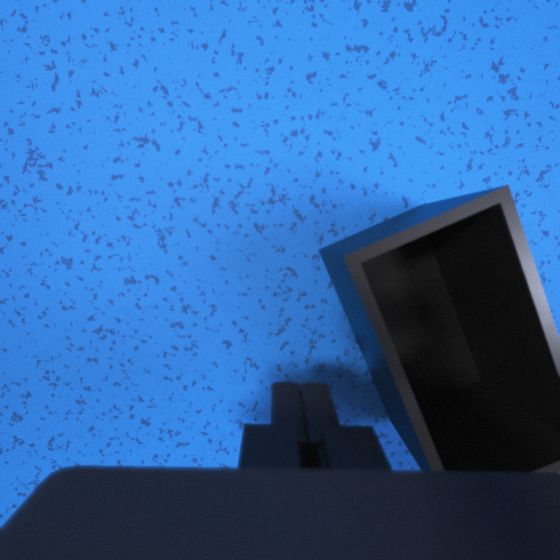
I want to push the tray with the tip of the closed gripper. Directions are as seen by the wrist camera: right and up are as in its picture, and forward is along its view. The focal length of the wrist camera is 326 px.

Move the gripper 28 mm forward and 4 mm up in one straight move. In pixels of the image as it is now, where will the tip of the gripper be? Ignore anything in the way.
[293, 378]

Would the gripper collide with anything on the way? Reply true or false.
false
